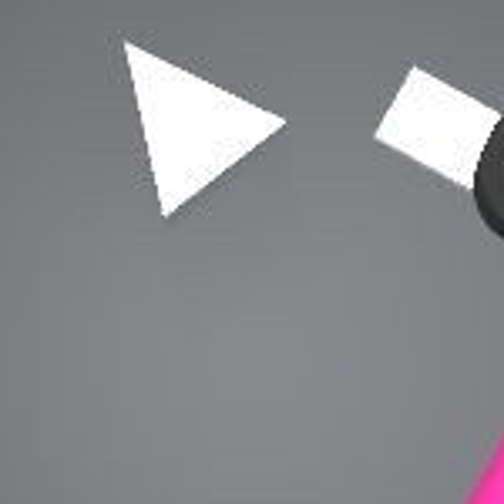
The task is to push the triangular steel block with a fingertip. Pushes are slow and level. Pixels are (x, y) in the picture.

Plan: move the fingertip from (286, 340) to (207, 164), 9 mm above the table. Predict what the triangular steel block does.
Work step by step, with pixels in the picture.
In the picture, it goes mostly up.
The center of mass is at (193, 135).
The push's line passes through the center of mass.
Pushing up, through the center of mass, slides it with almost no turn.
Answer: It slides along with almost no turn.
